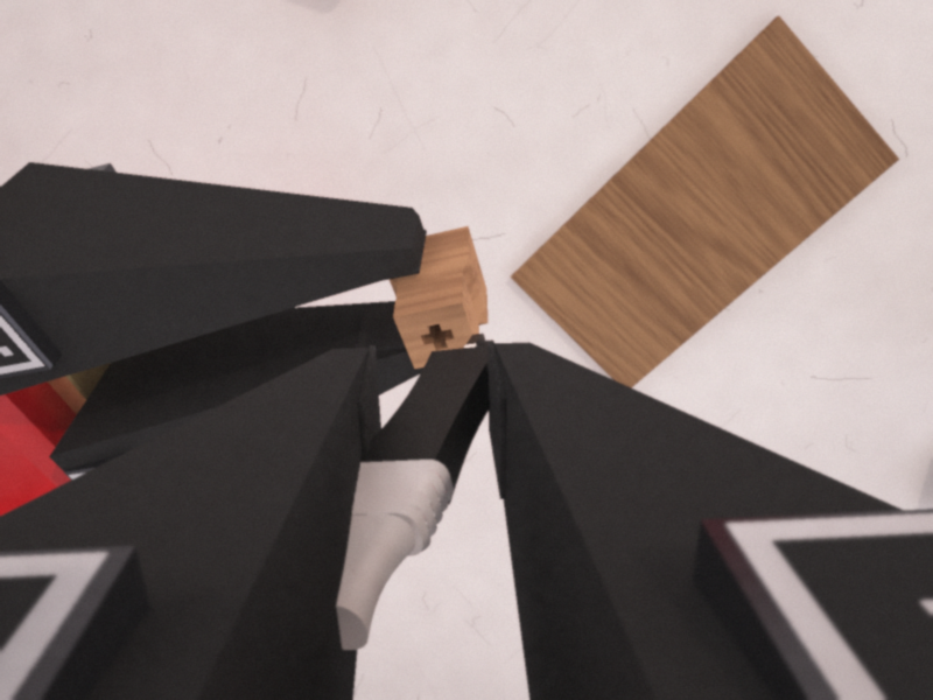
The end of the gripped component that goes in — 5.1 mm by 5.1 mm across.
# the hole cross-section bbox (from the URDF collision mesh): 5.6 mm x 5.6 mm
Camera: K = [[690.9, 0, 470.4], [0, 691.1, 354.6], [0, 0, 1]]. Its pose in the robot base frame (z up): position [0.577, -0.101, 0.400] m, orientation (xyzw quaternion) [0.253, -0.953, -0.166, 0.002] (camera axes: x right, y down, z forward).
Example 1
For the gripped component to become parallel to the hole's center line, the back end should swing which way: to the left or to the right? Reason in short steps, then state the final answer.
Tip at (482, 344)
50 mm back along its center line: (360, 549)
If it were straight, that would be at (491, 633)
The difference has a component of 129.8 px to the left
At about 9.38 px/mm, that's 129.8 / 9.38 = 13.8 mm
Its back end leans asin(13.8 / 50) = 16° that way, so its tip points to the right
=> right
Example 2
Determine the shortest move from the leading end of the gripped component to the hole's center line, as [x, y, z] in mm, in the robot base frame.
[5.3, 6.7, -0.6]
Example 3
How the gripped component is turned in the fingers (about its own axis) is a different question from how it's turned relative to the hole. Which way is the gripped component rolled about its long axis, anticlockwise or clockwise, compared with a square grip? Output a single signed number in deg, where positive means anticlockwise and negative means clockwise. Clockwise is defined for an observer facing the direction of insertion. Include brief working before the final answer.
Across its tip, its midline runs from (472, 345) to (493, 343)
Square in the fingers, that would run from (472, 343) to (493, 345)
So it's rolled about 13° anticlockwise
=> +13
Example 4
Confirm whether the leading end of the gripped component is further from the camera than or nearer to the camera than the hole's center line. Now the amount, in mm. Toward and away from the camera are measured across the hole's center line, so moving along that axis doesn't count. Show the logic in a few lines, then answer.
Tip at (482, 344), hole at (437, 337)
Gap along the axis ≈ 6.2 mm
Pushed straight in, it lands at (482, 321)
Its miss has a component of 16.5 px nearer to the camera
Scale that way ≈ 4.52 px/mm
Offset = 16.5 / 4.52 = 3.7 mm
=> 3.7 mm nearer
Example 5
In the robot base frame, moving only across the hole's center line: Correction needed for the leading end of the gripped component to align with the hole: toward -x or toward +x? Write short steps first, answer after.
Move to the right ≈ -7.7 mm, along [-0.88, -0.47, -0.09]
Move further from the camera ≈ 3.7 mm, along [-0.41, 0.84, -0.37]
x: -7.7 × -0.88 + 3.7 × -0.41 = 5.3 mm
=> +x
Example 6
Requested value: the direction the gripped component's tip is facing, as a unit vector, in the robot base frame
[-0.10, -0.22, -0.97]
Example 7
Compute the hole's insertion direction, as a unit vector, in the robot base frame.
[0.25, -0.29, -0.92]
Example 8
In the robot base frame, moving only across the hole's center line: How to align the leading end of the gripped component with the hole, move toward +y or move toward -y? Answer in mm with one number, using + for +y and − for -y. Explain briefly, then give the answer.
Move to the right ≈ -7.7 mm, along [-0.88, -0.47, -0.09]
Move further from the camera ≈ 3.7 mm, along [-0.41, 0.84, -0.37]
y: -7.7 × -0.47 + 3.7 × 0.84 = 6.7 mm
=> +6.7
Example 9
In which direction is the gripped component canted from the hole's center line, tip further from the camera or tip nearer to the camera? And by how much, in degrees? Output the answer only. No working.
13° further
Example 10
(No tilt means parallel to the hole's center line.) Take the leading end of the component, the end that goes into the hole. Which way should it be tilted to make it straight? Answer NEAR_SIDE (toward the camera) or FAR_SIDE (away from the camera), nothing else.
NEAR_SIDE
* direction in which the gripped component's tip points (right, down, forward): [0.27, -0.44, 0.86]
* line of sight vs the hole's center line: 39°
